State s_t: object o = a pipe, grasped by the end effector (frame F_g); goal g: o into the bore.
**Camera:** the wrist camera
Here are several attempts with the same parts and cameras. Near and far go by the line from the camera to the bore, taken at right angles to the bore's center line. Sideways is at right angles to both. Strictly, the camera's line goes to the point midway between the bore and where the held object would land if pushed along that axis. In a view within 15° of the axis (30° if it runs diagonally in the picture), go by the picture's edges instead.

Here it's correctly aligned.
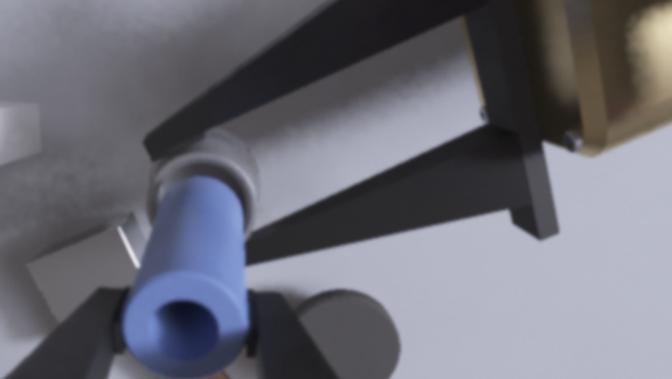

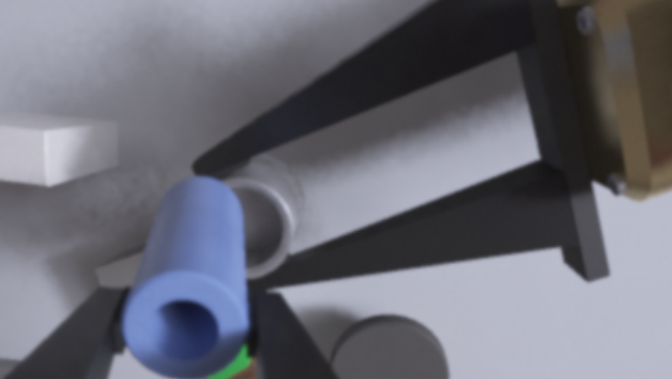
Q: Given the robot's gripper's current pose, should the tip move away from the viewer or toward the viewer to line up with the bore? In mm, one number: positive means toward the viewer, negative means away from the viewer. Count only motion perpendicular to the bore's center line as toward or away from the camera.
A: -2.9
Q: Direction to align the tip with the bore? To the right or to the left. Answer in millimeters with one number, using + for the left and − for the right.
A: -9.8
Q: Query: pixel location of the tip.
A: (200, 218)

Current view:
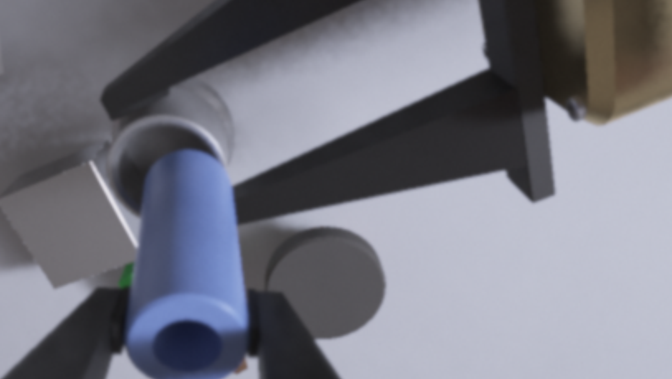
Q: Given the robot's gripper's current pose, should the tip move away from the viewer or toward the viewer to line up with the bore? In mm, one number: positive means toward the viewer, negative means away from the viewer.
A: 2.3
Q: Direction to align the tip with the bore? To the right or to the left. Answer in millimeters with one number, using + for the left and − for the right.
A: 5.2
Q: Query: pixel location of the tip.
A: (188, 191)

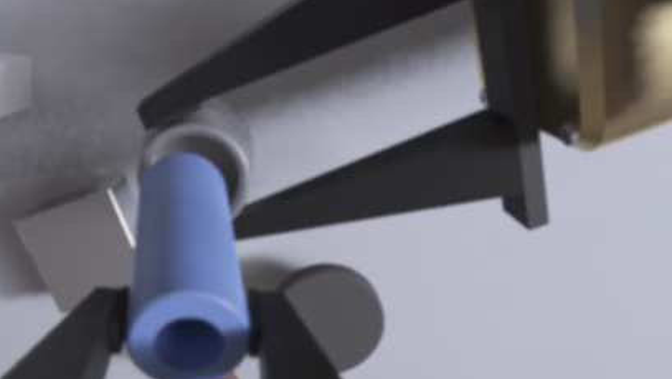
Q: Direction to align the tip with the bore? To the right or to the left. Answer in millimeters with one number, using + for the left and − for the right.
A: -2.0
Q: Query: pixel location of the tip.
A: (182, 194)

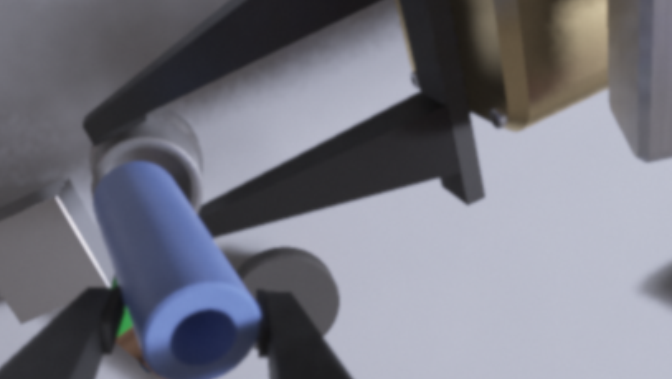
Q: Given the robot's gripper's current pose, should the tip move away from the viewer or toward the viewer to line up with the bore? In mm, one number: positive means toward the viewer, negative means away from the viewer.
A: -2.2
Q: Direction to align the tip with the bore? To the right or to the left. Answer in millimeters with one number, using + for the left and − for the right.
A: -2.5
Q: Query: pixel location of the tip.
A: (136, 203)
